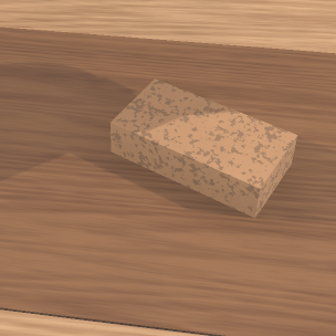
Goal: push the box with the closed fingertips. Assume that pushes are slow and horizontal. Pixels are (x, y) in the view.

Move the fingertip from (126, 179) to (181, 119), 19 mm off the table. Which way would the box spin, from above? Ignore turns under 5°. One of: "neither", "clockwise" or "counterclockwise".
clockwise
